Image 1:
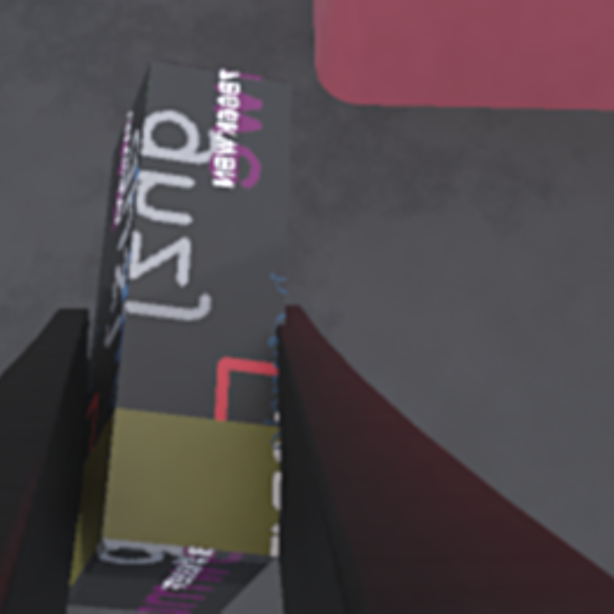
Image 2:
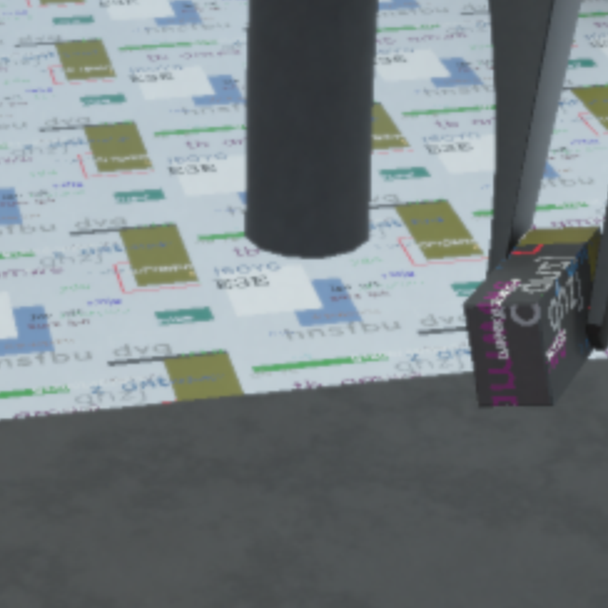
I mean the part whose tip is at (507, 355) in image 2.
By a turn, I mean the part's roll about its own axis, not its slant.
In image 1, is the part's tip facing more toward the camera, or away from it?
away
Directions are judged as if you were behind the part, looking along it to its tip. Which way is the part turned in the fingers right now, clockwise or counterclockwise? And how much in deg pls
clockwise, 12 deg
